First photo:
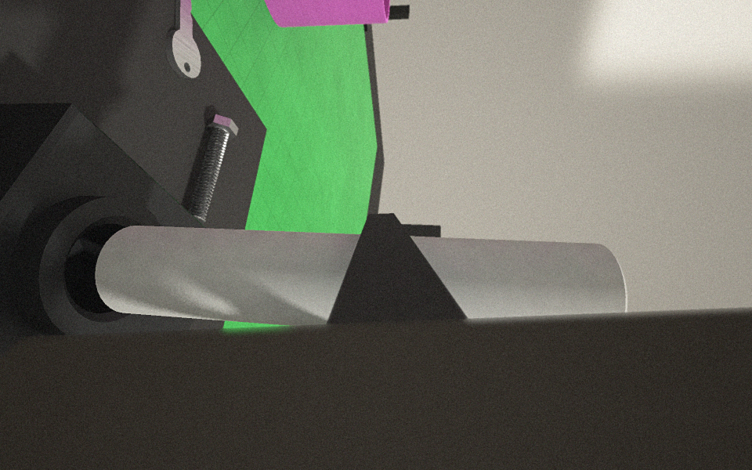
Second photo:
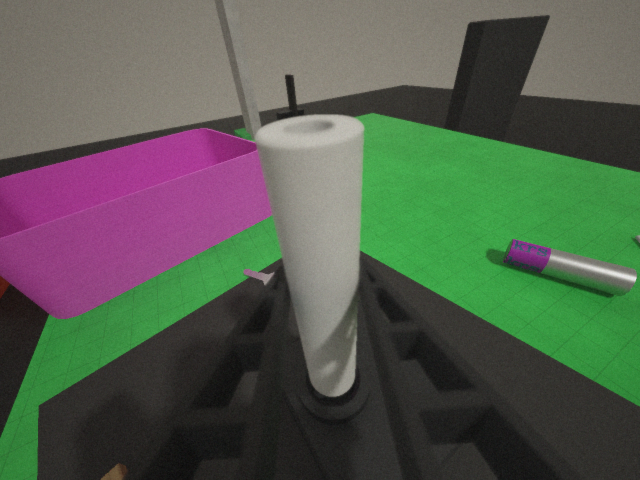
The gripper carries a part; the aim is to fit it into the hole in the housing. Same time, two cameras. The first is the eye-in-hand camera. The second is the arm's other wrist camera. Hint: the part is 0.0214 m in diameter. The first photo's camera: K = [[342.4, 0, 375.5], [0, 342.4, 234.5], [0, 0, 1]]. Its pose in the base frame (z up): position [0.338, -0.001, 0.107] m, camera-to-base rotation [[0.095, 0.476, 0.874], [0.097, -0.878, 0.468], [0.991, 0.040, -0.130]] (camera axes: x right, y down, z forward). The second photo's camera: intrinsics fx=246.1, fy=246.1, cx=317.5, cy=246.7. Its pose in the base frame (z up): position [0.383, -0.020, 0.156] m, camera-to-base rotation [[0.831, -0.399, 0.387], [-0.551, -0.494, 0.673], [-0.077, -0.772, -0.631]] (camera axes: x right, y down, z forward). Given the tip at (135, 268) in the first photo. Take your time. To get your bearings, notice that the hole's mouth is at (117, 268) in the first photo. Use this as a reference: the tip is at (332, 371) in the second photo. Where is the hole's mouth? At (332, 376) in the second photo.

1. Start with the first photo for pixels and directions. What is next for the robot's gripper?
It's lined up and straight, so guide it straight in.
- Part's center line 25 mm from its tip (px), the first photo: (230, 274)
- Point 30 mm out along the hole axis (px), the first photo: (230, 275)
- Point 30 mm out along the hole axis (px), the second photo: (329, 343)
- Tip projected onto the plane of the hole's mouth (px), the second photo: (332, 376)
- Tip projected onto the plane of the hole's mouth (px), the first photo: (117, 267)
